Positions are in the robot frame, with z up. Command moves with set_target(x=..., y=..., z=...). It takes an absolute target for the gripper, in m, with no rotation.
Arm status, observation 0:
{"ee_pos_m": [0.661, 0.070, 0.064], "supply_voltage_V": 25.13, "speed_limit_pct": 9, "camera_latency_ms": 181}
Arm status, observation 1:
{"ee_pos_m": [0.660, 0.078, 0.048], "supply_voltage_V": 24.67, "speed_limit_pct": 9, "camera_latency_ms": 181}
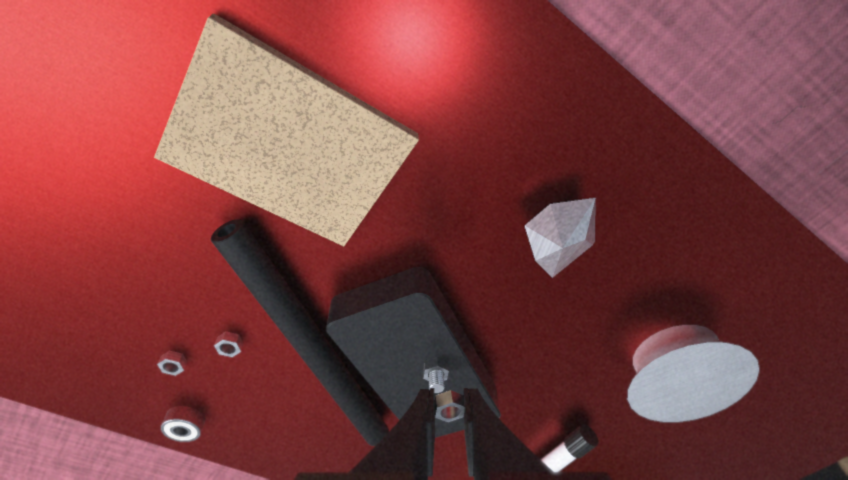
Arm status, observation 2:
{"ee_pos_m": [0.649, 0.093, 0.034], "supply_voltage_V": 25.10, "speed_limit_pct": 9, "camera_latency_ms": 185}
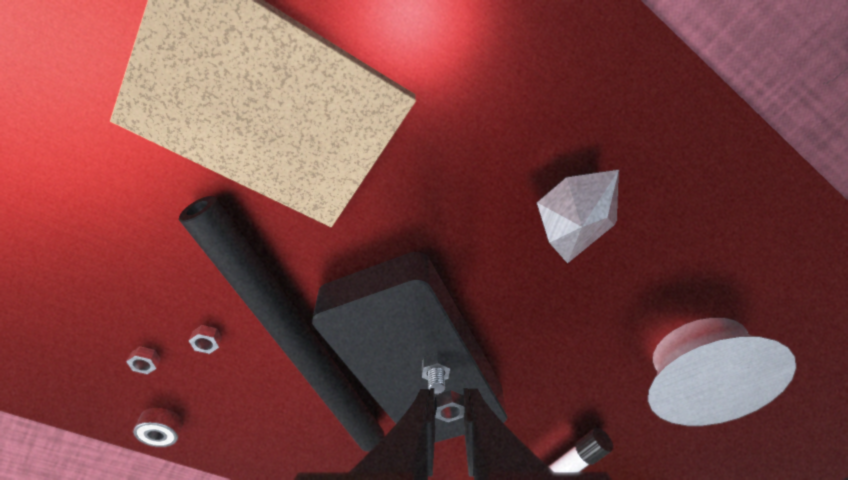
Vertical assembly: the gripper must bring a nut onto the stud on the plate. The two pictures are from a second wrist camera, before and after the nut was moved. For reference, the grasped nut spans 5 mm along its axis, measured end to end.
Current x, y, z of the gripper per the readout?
[0.649, 0.093, 0.034]
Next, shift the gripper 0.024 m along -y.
set_target(x=0.649, y=0.069, z=0.034)
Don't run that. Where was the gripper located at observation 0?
[0.661, 0.070, 0.064]
